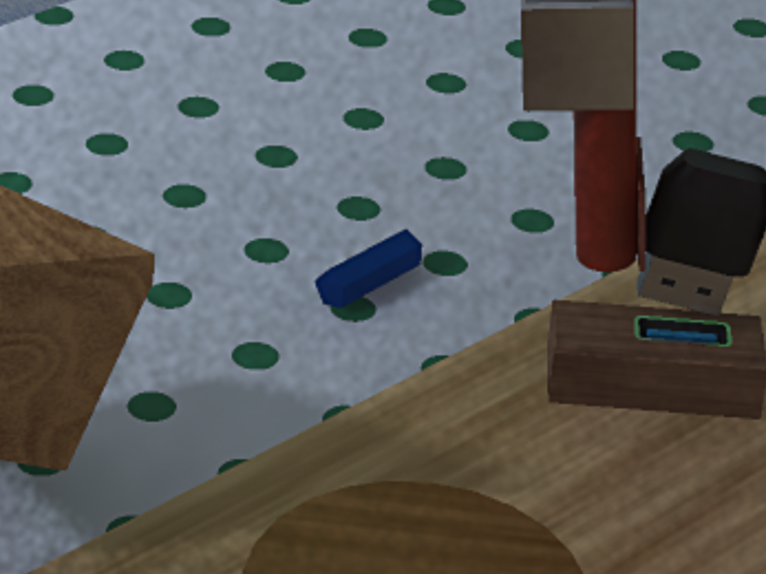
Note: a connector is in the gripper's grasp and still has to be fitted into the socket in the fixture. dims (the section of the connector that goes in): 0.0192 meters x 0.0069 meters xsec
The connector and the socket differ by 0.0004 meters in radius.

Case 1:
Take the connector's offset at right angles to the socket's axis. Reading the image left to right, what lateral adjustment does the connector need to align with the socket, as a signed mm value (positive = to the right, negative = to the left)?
+2.1 mm

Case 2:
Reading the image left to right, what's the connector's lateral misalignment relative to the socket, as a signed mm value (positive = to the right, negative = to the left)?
-2.1 mm

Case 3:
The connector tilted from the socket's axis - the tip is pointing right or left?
left

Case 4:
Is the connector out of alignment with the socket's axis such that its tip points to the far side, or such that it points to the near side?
near side

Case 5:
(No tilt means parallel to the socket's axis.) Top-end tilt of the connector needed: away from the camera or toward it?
The top end needs tilting 3° toward the camera.

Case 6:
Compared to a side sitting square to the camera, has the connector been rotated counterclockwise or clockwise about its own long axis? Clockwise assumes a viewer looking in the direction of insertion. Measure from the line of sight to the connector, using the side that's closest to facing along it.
counterclockwise

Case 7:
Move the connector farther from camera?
No

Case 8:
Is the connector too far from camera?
Yes

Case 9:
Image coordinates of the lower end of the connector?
x=677, y=298

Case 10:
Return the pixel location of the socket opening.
x=682, y=331

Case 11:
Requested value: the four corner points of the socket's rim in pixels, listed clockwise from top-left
x=637, y=317, x=725, y=324, x=728, y=344, x=639, y=337

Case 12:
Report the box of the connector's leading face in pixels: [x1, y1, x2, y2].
[636, 280, 719, 317]

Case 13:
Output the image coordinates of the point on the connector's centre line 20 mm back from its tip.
x=704, y=225

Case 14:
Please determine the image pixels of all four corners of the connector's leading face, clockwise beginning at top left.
x=636, y=280, x=717, y=300, x=719, y=317, x=637, y=296

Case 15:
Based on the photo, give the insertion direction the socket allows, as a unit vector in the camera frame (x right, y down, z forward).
[-0.07, 0.90, 0.42]

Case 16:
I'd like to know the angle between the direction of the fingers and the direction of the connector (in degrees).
18

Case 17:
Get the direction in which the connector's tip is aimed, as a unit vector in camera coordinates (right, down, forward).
[-0.26, 0.88, 0.39]

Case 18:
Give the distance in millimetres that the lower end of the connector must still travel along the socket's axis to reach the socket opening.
6.4 mm

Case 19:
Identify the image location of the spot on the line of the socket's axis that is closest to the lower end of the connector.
x=686, y=307

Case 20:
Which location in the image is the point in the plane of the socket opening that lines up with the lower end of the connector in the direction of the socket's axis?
x=674, y=322

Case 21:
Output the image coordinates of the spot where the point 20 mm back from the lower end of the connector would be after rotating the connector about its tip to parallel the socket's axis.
x=687, y=223
